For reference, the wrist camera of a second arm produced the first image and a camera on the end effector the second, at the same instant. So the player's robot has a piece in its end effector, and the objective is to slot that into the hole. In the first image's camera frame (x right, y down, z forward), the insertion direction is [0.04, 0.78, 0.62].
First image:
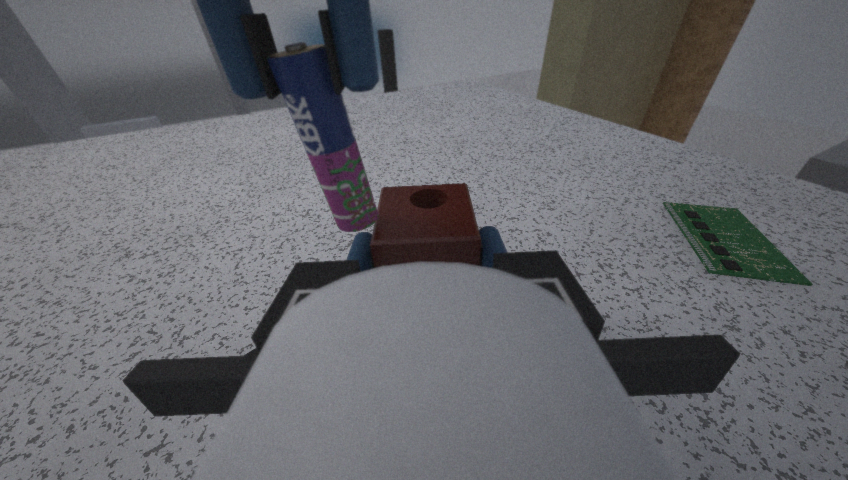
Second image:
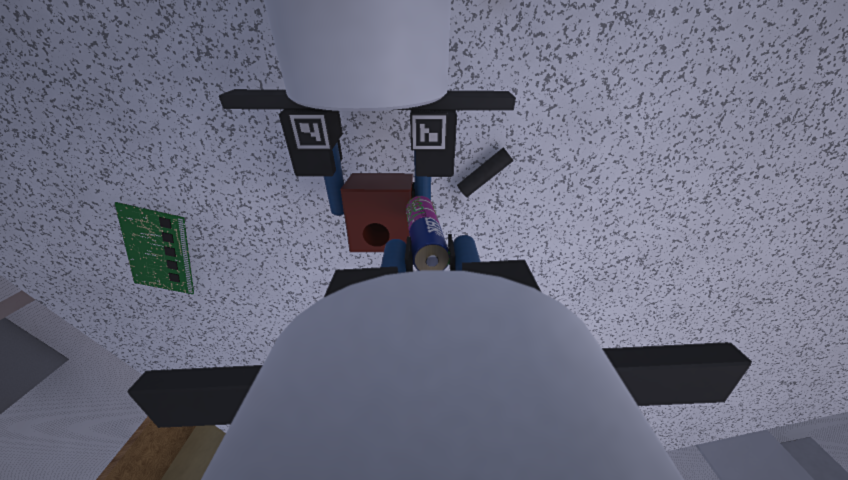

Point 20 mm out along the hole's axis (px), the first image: (426, 148)

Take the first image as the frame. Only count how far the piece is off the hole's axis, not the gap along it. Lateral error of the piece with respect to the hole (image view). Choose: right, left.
Left

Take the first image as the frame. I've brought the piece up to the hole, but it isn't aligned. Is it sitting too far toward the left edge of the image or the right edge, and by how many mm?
The left edge, 26.3 mm
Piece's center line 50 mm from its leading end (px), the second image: (431, 259)

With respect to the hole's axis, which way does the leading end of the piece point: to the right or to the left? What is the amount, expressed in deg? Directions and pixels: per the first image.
Right, 6°

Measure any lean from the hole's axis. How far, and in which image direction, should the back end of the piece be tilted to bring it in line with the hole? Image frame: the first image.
6° to the right
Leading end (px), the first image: (358, 219)
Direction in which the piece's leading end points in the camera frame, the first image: [0.15, 0.76, 0.63]
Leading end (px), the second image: (419, 208)
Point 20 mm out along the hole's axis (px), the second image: (370, 254)
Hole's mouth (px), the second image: (376, 235)
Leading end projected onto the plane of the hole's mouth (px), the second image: (420, 206)
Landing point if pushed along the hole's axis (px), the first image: (359, 226)
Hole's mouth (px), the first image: (428, 198)
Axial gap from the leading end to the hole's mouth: 2.9 mm
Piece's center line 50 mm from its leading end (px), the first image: (296, 50)

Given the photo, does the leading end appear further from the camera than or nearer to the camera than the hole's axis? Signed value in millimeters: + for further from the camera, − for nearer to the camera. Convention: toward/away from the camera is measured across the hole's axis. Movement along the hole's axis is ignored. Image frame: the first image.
-13.8

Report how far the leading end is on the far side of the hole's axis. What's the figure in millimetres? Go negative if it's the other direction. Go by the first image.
-13.8
